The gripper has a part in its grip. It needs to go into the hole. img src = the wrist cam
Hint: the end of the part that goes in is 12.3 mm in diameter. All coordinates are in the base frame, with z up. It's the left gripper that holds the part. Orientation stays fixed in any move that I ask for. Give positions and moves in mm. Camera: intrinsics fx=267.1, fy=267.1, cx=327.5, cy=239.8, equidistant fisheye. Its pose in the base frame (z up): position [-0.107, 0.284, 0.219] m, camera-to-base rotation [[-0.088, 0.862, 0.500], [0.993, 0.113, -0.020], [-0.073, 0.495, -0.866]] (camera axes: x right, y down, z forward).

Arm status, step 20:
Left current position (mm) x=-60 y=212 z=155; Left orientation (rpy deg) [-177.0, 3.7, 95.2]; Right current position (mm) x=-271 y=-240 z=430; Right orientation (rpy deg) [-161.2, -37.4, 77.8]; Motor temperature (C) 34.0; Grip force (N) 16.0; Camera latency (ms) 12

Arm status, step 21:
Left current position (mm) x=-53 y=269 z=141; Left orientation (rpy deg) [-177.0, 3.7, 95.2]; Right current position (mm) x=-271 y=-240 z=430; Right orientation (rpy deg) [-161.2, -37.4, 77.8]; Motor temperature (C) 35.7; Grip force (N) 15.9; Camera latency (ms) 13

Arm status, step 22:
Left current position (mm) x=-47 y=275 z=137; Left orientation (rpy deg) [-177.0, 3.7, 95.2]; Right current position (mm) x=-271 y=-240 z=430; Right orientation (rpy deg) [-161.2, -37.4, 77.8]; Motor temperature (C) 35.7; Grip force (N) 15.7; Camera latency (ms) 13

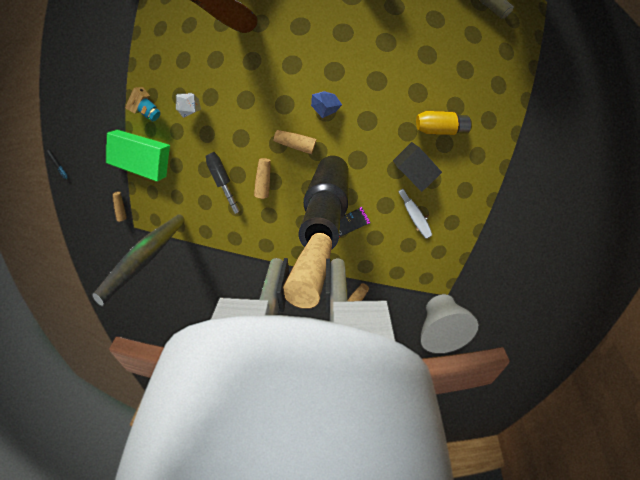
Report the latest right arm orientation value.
[-161.2, -37.4, 77.8]
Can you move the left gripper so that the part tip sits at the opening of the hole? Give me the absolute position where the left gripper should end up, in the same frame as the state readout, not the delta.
x=-47 y=273 z=132
